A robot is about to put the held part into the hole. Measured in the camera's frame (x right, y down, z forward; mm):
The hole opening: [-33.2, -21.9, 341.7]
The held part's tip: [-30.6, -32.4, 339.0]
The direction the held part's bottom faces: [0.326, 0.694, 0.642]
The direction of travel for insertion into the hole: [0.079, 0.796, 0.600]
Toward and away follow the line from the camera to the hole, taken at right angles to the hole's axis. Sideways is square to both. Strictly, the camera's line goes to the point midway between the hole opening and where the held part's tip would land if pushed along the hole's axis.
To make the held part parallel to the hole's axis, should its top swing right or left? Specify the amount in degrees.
Right, 15 degrees

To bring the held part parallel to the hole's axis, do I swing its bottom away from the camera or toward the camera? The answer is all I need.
Toward

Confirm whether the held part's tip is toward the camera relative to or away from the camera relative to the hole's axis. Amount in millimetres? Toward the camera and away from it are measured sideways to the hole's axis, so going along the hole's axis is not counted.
Away, 3.5 mm

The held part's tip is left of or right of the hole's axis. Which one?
Right
